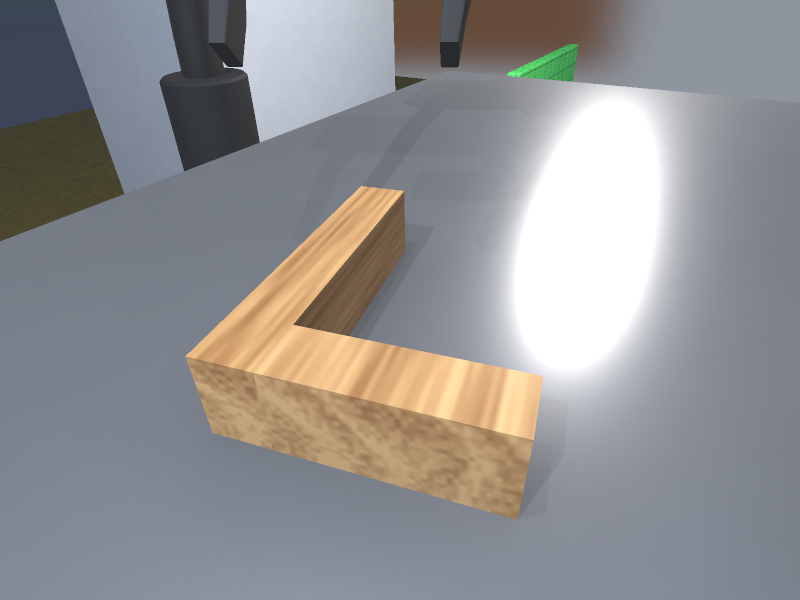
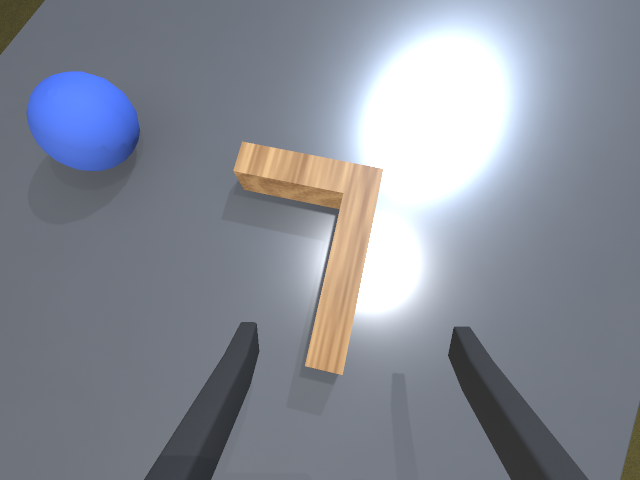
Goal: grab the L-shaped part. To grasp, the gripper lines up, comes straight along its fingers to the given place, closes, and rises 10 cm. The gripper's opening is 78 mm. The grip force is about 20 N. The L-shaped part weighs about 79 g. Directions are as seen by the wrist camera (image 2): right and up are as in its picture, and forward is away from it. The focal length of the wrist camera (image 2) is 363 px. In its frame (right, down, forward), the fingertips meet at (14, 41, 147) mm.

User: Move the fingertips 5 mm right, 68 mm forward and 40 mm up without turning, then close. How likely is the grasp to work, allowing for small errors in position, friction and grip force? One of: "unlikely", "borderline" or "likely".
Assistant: borderline
